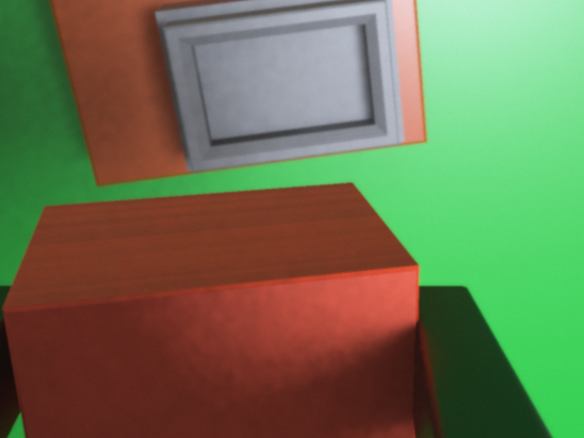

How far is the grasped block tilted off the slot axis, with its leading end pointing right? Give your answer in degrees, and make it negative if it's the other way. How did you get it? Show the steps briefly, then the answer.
Leading end at [210, 275]
20 mm back along its center line: [225, 365]
If it were straight, that would be at [194, 379]
The difference has a component of 31.6 px right
At about 11.65 px/mm, that's 31.6 / 11.65 = 2.7 mm
Its back end leans asin(2.7 / 20) = 8° that way, so its leading end points left
Final answer: -8
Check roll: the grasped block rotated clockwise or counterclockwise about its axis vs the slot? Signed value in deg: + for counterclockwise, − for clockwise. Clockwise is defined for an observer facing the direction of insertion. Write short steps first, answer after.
Across its leading end, its midline runs from [57, 290] to [352, 261]
Matched to the slot, that would run from [60, 305] to [351, 247]
So it's rolled about 6° clockwise
Final answer: -6
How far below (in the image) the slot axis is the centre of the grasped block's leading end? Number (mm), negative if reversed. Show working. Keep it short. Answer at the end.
Leading end at [210, 275], slot at [286, 89]
Gap along the axis ≈ 69.0 mm
Pushed straight in, it lands at [236, 111]
Its miss has a component of 21.7 px down in the image
Scale that way ≈ 5.15 px/mm
Offset = 21.7 / 5.15 = 4.2 mm
Final answer: 4.2
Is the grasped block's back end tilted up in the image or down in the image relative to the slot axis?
up
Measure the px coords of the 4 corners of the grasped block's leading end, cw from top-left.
[45, 205], [351, 181], [353, 335], [69, 369]
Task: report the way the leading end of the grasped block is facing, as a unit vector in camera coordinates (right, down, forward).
[-0.22, -0.32, 0.92]
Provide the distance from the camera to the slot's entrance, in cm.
15.2 cm
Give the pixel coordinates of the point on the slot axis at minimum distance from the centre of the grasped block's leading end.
[296, 237]
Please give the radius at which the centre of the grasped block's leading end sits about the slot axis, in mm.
10.5 mm
